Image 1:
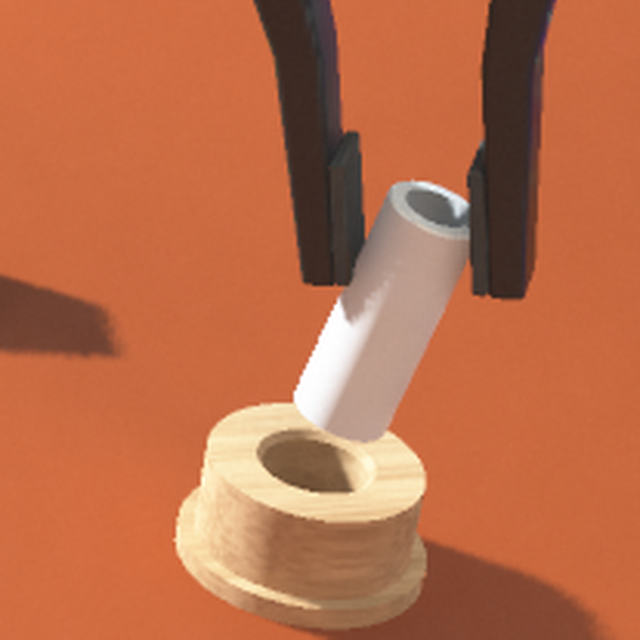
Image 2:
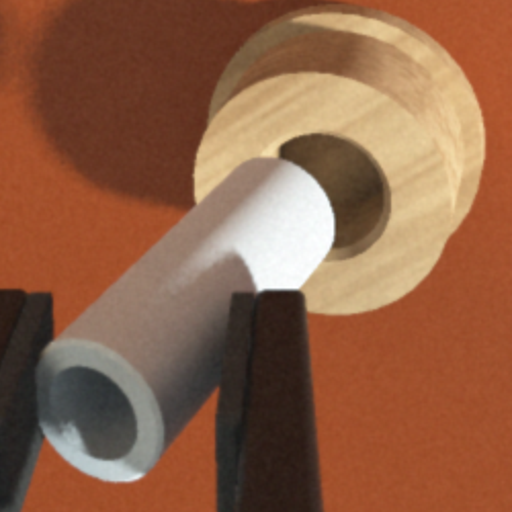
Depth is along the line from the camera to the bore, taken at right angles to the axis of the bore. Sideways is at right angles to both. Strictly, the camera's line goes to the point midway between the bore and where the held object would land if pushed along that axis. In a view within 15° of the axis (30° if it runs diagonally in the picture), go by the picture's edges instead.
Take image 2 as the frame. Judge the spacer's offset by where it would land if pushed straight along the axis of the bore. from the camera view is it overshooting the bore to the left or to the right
to the left
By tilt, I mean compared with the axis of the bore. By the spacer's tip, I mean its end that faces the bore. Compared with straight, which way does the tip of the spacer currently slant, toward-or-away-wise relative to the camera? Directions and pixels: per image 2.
Toward the camera
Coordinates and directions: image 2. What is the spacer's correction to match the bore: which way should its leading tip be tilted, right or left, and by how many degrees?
Left, 11 degrees
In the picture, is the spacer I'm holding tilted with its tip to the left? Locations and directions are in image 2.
No
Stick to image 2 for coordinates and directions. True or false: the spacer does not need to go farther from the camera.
False
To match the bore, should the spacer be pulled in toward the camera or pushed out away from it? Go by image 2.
Pushed out
